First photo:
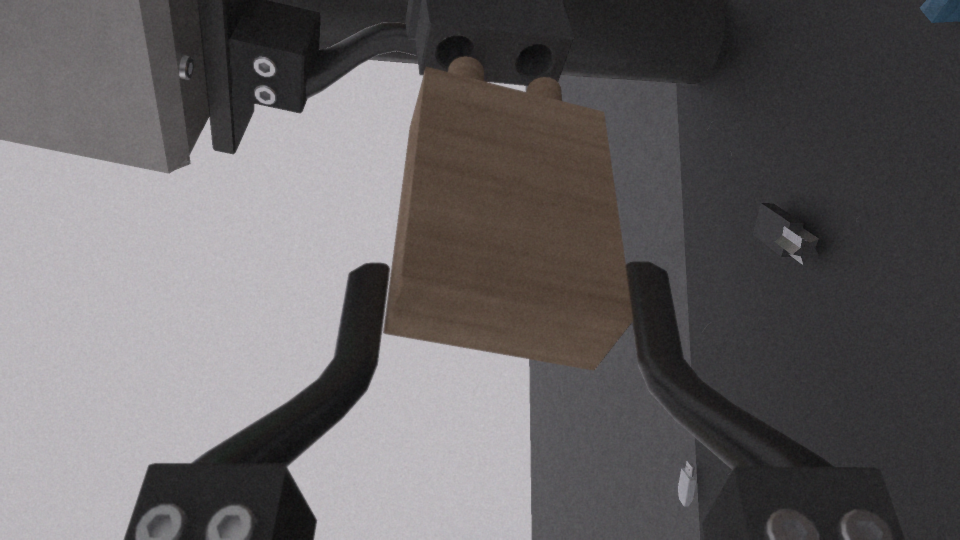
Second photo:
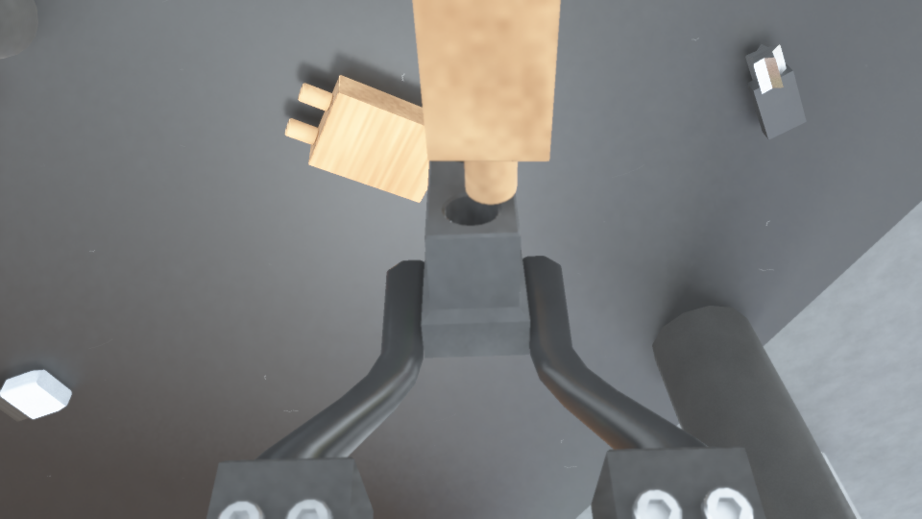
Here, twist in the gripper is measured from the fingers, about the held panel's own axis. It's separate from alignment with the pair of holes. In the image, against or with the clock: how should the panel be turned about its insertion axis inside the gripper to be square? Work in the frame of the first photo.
against the clock
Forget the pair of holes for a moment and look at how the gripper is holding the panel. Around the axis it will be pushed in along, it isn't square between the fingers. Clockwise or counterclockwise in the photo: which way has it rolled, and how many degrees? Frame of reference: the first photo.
clockwise, 18 degrees
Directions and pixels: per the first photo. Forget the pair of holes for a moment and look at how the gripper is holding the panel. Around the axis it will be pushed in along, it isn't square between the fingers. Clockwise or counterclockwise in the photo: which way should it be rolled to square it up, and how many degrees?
counterclockwise, 18 degrees
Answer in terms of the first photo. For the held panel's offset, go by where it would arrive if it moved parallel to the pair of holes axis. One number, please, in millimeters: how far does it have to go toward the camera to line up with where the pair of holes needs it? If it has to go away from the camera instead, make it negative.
+4.2 mm
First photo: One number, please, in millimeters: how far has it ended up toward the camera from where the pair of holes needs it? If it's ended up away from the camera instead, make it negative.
-4.2 mm
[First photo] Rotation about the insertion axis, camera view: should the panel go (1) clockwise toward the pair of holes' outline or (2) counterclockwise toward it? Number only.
2
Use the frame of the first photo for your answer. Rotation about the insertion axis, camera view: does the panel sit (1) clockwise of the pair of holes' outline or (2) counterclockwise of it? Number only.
1
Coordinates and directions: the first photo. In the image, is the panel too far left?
No
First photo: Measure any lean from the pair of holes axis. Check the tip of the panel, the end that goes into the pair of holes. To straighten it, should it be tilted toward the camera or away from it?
Toward the camera
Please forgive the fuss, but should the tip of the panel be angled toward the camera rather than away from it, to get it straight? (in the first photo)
Yes
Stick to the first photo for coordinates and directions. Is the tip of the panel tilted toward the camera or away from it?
away
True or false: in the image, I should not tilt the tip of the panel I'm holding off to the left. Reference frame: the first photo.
False
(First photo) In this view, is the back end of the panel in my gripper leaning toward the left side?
Yes
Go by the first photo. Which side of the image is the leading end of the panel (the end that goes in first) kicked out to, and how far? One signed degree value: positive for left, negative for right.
-8°
